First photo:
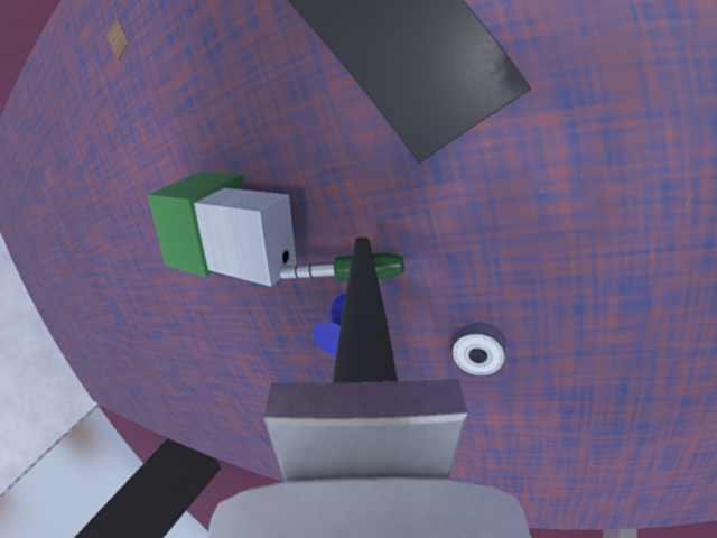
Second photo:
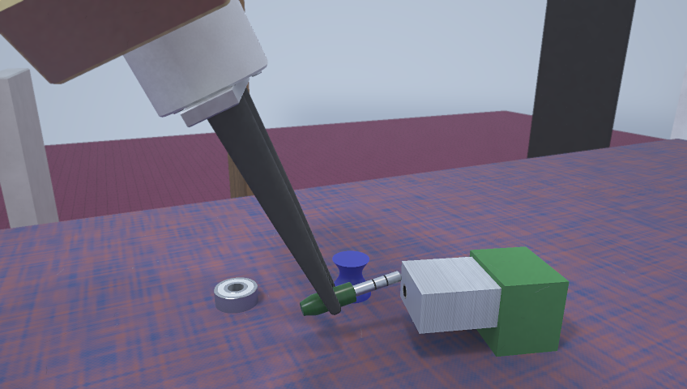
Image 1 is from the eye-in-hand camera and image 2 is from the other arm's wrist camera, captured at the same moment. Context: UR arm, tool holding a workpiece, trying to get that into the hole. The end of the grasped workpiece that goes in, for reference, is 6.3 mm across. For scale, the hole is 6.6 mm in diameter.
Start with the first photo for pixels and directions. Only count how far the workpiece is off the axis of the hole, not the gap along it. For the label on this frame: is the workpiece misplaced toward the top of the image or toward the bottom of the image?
Bottom
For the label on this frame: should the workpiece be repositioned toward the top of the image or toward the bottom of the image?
Top
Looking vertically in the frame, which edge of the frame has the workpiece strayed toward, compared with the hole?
The bottom edge
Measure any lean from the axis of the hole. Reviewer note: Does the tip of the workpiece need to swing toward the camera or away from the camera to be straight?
The tip needs to swing 2° away from the camera.
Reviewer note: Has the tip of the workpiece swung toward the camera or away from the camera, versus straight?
The tip has swung 2° toward the camera.
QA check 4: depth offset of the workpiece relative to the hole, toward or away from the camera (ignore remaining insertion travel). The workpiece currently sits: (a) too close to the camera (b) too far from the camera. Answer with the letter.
a
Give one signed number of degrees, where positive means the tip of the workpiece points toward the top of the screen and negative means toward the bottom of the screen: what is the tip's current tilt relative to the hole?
-15
